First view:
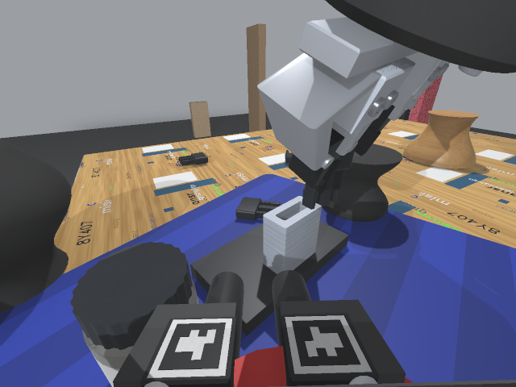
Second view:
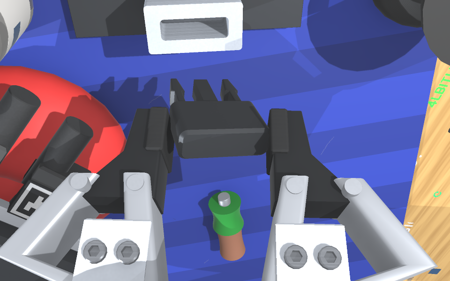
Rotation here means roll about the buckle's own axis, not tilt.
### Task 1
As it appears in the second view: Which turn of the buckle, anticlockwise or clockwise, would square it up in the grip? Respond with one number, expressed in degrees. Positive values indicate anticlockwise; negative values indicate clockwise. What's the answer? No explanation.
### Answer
8
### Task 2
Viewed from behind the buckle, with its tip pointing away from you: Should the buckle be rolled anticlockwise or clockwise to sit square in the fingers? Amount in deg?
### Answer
8° anticlockwise
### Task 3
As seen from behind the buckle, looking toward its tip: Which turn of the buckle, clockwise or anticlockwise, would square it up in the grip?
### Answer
Anticlockwise
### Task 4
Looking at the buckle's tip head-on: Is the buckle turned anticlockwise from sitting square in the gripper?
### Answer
Yes
